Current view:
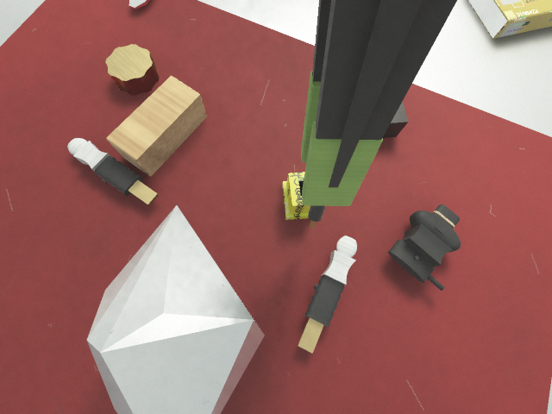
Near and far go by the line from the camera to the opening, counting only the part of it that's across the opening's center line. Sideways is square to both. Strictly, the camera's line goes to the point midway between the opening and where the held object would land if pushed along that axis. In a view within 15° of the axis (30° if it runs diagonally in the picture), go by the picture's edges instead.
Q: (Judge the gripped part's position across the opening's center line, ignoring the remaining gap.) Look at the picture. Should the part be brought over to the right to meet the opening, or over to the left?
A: left
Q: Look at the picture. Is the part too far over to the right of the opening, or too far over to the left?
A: right
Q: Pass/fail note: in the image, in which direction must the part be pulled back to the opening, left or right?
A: Left
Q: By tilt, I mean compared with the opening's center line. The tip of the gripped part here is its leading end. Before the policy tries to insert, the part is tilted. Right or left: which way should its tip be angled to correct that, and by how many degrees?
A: Left, 6 degrees
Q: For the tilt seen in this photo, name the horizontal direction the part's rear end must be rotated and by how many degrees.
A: Right, 6°
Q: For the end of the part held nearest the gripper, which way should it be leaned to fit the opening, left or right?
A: right
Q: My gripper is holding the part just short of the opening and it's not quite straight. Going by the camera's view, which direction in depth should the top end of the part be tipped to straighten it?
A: Toward the camera
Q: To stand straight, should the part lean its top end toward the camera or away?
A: toward
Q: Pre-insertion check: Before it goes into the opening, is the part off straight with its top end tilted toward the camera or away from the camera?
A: Its top end is tilted 6° away from the camera.
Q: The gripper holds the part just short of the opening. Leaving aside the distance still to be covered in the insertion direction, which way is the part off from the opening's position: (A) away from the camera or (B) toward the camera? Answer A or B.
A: B
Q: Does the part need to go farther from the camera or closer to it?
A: Farther from the camera, by 17.0 mm.
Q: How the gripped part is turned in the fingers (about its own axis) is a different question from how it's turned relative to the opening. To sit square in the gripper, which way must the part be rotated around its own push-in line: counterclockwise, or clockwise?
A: It must be rotated counterclockwise, by 14 degrees.
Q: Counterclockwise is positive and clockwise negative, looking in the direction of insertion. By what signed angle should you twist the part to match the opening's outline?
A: +21°
